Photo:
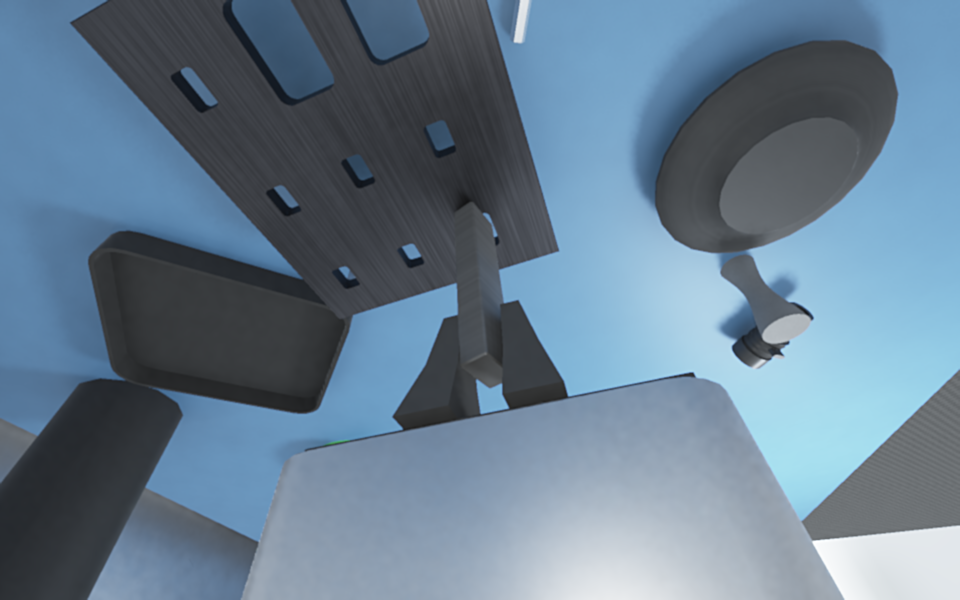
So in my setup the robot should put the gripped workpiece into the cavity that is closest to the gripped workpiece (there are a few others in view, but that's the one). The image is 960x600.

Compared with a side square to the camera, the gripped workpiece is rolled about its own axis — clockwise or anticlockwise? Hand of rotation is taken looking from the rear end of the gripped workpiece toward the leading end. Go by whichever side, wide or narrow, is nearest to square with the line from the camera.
Anticlockwise
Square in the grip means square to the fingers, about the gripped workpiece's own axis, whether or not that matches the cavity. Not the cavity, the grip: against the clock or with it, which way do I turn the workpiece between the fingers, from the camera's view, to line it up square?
with
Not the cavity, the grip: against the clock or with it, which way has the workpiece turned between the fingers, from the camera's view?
against
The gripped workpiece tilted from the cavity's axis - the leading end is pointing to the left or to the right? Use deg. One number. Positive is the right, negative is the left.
-1
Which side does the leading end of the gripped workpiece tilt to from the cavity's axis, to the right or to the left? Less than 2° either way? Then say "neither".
neither
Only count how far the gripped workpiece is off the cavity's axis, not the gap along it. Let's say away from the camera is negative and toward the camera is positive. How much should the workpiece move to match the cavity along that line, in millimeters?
-8 mm
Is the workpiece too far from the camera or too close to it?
Too close to the camera, by 8 mm.
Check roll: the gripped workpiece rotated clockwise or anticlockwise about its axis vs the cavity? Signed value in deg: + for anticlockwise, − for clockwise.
15
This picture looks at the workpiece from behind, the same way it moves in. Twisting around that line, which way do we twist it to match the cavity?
Clockwise.
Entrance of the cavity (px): [481, 233]
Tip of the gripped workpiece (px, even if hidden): [473, 219]
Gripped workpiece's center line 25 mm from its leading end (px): [476, 253]
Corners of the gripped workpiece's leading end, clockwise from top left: [454, 213], [471, 201], [491, 225], [475, 235]
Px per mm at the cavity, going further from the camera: 1.8
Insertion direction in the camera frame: [-0.04, -0.69, 0.72]
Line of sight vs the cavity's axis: 35°
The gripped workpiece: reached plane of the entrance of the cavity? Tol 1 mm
Yes
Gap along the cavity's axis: 0 mm
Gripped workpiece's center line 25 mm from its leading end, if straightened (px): [475, 253]
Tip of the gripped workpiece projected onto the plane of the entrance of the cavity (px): [473, 218]
